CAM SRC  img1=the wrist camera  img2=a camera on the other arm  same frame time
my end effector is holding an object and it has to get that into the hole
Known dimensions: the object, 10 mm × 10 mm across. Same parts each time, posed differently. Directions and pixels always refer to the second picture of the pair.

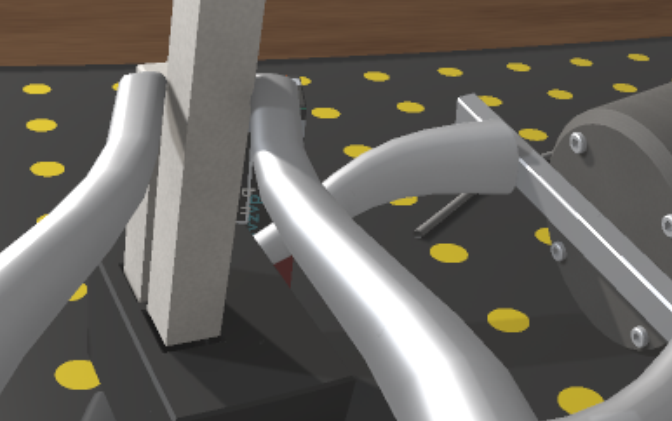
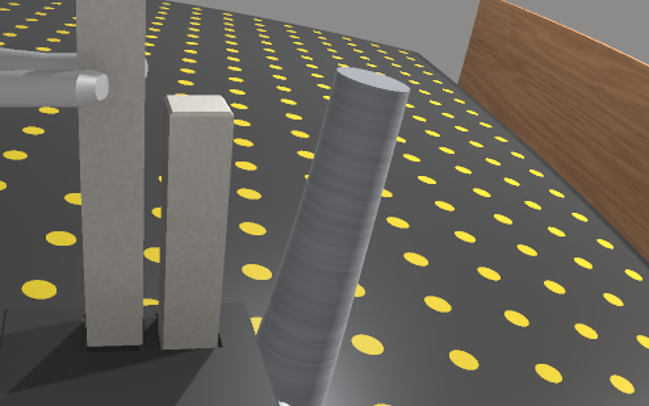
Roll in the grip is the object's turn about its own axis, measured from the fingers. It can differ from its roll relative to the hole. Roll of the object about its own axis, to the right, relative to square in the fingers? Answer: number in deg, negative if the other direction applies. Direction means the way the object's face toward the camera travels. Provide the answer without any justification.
+23
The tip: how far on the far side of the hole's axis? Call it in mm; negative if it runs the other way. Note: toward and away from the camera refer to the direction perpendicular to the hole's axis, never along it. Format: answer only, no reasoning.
0
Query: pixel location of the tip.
(114, 331)

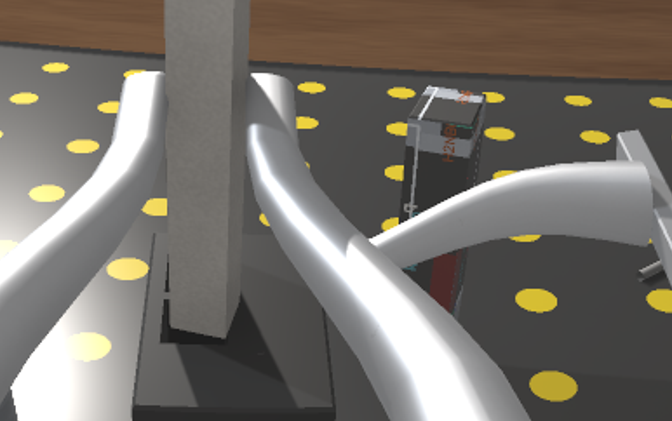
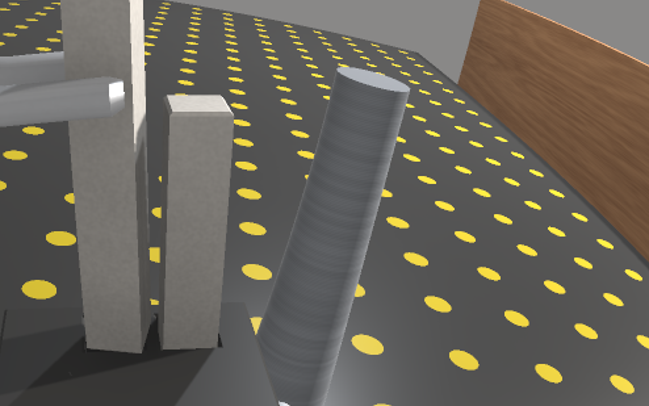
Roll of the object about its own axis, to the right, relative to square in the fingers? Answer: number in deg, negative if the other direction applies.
-14
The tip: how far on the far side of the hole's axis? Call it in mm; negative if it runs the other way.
-2
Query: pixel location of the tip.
(119, 336)

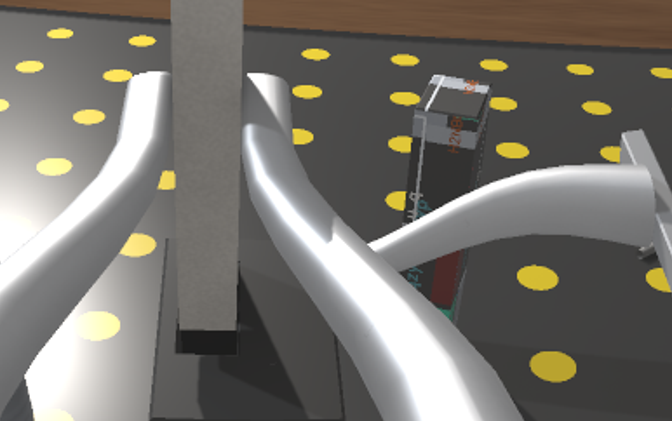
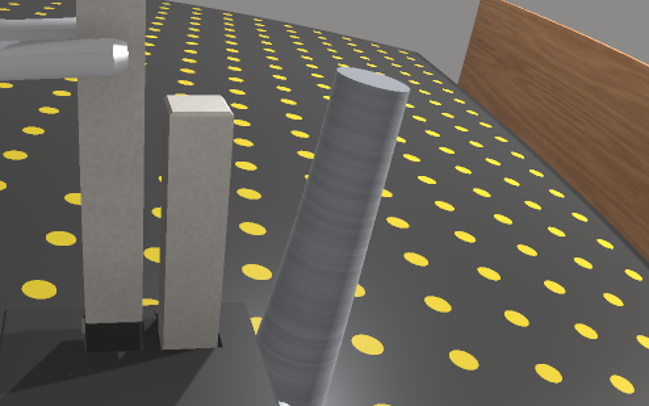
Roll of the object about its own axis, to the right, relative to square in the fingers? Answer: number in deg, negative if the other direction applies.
0
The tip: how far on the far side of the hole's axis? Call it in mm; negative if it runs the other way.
0
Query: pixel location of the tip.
(113, 309)

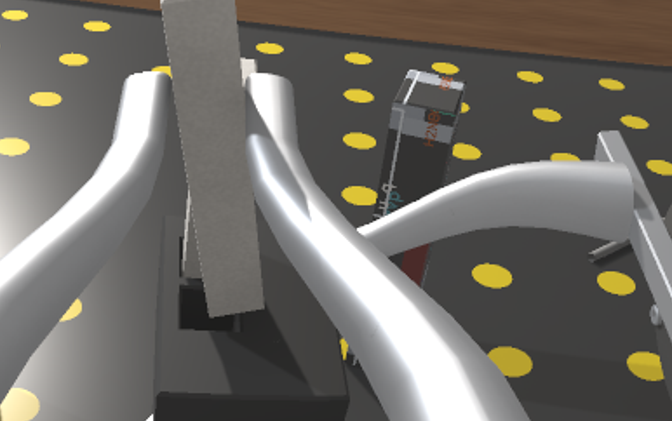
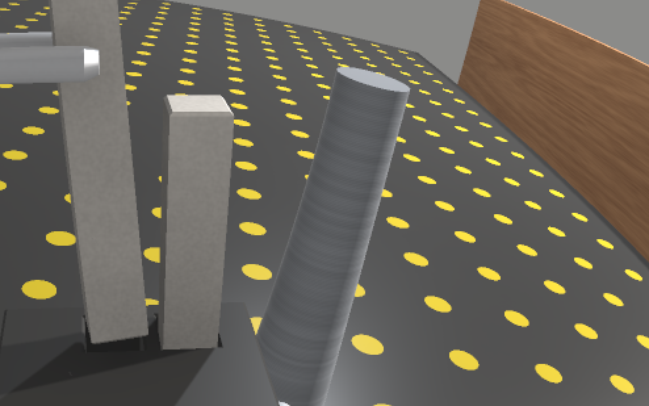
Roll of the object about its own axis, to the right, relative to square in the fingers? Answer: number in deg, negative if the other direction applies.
+9
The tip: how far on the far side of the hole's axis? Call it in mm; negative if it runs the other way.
-4
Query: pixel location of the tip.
(116, 329)

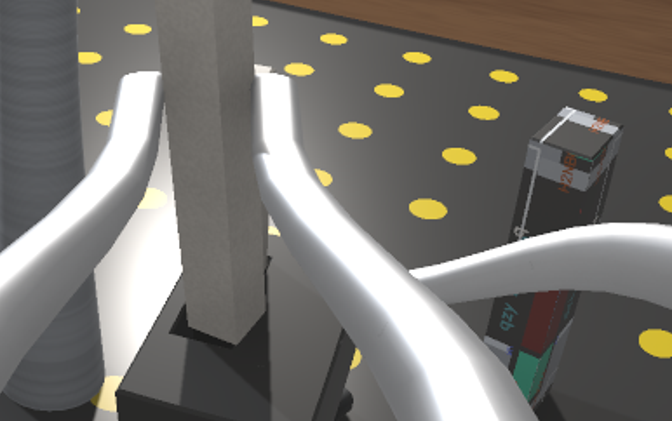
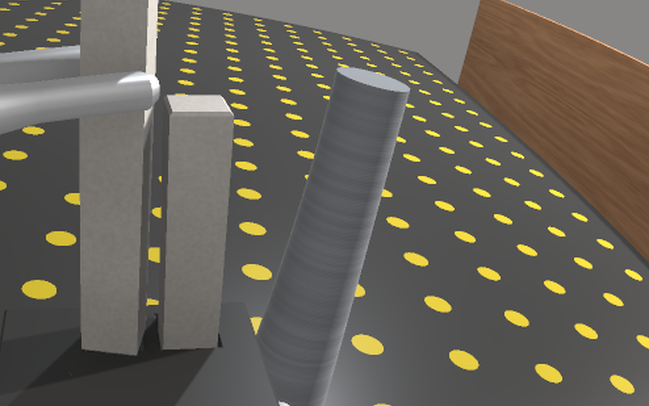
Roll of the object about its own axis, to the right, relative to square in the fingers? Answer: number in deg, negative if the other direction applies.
-31
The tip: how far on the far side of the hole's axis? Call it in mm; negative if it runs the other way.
-3
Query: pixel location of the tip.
(114, 339)
